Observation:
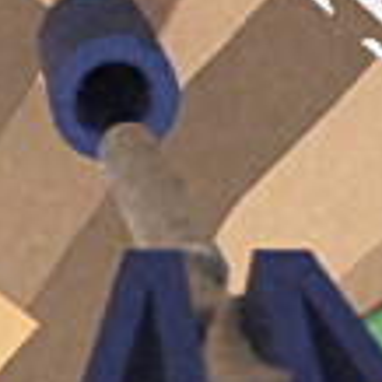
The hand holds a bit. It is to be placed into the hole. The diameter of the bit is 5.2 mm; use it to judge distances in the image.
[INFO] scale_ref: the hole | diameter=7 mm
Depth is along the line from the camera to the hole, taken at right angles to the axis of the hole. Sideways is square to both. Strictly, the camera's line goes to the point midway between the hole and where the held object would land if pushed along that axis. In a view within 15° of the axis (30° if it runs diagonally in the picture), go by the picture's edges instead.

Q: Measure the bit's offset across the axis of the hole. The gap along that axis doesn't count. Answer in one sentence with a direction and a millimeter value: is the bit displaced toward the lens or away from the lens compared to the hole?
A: It is displaced 1 mm away from the lens.
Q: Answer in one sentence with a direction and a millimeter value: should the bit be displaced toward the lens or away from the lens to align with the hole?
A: It should be displaced 1 mm toward the lens.
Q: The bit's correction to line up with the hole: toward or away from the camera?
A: Toward
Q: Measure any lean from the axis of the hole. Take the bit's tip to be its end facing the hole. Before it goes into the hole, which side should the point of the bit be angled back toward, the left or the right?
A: It should be angled back toward the right.
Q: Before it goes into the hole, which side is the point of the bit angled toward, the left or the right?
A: It's angled toward the left.
